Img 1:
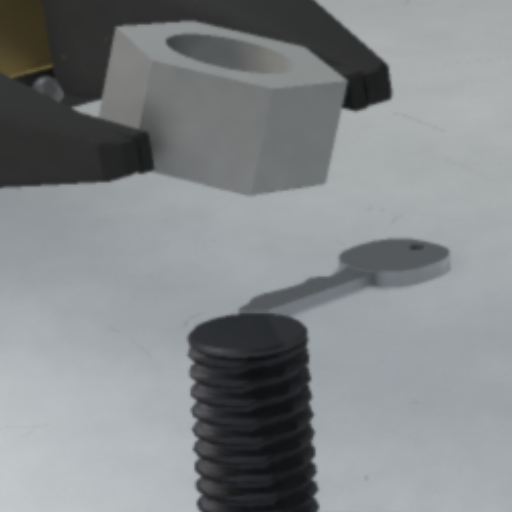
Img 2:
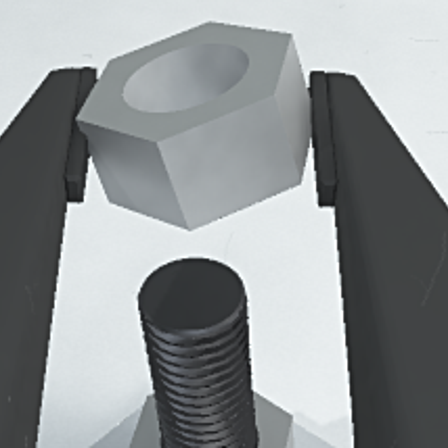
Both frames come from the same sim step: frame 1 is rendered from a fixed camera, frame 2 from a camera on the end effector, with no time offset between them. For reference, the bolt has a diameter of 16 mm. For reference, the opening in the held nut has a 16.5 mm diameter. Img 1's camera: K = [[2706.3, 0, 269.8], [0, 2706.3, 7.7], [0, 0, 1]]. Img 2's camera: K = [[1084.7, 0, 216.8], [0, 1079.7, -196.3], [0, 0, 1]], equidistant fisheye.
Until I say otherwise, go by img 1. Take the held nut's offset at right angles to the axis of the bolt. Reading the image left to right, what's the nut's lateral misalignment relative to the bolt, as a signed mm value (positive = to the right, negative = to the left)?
-3.3 mm
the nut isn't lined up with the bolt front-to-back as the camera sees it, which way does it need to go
back, away from the camera
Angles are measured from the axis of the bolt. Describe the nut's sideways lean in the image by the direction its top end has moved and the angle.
Right, 15°
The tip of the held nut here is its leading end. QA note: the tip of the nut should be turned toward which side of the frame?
Right
